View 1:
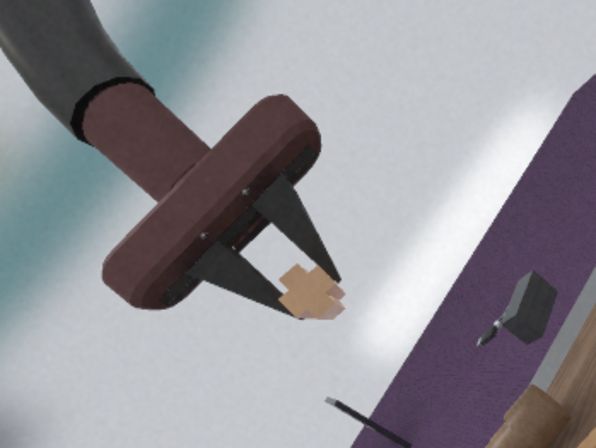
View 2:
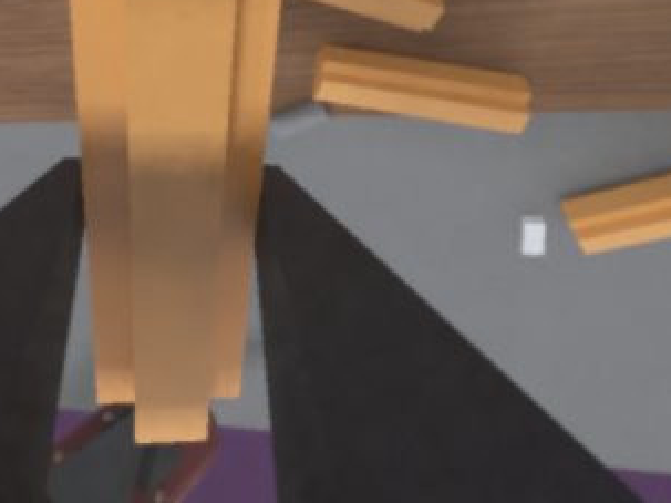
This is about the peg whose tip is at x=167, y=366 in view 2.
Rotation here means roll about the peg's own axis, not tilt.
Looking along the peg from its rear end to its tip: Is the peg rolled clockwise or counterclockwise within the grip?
Counterclockwise
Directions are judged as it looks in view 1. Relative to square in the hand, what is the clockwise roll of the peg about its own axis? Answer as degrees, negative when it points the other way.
5
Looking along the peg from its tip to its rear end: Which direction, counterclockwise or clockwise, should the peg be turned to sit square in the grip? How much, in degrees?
5 deg counterclockwise
